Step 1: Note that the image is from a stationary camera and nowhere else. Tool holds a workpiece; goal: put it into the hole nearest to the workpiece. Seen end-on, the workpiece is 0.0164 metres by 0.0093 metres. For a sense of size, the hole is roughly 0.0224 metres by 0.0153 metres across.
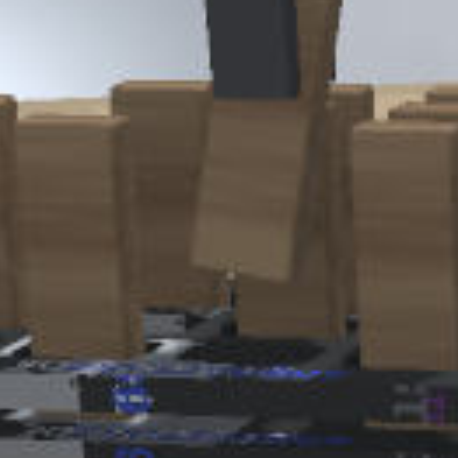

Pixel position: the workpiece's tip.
(246, 274)
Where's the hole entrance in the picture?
(251, 353)
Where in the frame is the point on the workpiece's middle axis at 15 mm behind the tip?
(259, 179)
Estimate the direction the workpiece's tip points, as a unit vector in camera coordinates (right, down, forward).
[-0.17, 0.97, 0.17]
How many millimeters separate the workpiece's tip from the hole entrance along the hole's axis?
12.7 mm
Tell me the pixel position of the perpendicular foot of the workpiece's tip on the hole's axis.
(246, 274)
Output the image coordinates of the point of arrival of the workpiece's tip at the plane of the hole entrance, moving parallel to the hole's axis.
(250, 353)
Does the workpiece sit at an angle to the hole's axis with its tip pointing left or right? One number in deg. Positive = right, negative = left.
-11
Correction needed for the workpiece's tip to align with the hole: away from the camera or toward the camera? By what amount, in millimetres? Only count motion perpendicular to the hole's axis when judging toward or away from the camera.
Unclear from this view: probably between 4.0 mm toward and 8.0 mm away. A closer look or another angle would help.
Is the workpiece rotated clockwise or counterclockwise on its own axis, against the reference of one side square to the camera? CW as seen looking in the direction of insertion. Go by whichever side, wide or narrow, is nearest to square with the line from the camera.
Clockwise
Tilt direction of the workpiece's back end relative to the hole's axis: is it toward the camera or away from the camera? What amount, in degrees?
Away, 6°
